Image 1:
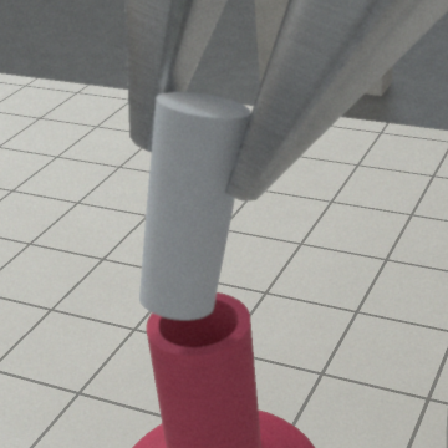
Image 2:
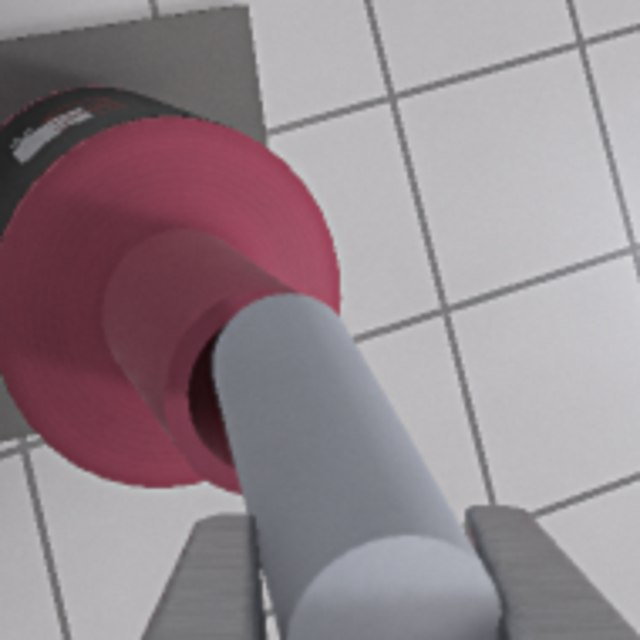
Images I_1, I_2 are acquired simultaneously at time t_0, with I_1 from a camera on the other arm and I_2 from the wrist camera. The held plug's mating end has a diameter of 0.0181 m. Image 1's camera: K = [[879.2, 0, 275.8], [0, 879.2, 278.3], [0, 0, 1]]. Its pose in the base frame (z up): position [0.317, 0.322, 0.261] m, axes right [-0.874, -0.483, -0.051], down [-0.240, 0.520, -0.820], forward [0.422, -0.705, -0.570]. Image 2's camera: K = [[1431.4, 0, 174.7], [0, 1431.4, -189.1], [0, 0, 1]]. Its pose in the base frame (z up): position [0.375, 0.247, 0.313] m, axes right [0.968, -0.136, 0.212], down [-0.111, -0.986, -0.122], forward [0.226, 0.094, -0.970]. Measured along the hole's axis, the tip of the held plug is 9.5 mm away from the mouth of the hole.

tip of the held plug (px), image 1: [176, 302]
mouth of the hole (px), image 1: [198, 322]
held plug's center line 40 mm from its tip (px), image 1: [200, 126]
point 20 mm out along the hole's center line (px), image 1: [189, 249]
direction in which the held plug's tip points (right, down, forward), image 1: [-0.17, 0.90, 0.40]
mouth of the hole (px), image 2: [262, 391]
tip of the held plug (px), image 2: [283, 360]
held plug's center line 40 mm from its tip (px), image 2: [380, 599]
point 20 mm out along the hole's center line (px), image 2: [312, 441]
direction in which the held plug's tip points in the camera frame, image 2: [-0.14, -0.16, 0.98]
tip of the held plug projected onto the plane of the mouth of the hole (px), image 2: [261, 340]
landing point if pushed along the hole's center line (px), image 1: [181, 335]
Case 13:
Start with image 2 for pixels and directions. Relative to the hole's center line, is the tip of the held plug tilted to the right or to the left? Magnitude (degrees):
right, 4°
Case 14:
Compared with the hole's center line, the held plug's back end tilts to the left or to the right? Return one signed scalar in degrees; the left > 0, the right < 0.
4
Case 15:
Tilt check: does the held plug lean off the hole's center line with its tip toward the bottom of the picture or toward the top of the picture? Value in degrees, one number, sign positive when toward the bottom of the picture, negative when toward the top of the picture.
-16
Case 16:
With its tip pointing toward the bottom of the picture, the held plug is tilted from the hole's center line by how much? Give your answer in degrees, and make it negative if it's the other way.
-16
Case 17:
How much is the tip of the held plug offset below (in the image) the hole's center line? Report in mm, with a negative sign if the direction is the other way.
-6
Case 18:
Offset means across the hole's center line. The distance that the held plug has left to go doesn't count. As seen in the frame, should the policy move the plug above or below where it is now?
Below
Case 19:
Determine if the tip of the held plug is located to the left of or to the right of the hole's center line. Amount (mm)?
0 mm
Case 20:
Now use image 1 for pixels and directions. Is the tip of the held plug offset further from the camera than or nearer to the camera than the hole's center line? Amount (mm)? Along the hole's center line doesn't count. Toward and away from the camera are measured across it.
nearer, 4 mm
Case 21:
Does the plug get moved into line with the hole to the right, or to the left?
right
